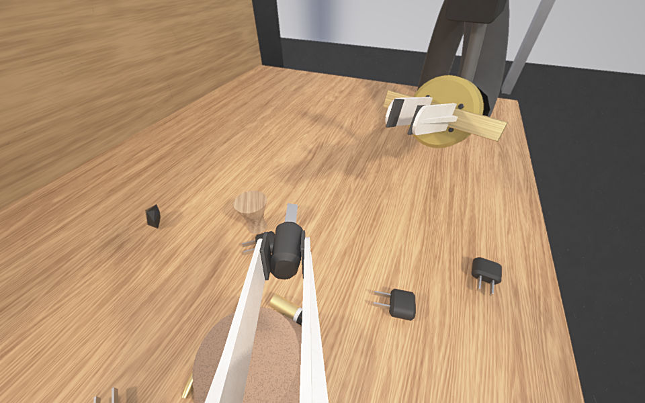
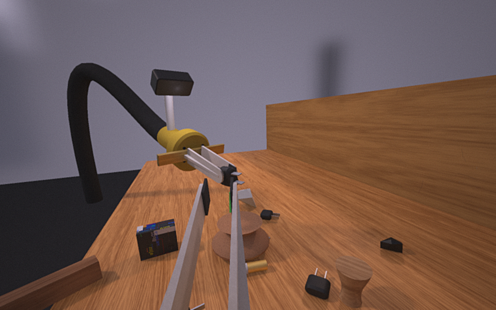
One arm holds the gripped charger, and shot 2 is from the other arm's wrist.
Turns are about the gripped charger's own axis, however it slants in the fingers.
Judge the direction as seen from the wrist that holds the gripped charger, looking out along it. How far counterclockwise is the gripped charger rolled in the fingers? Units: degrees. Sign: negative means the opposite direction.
-12
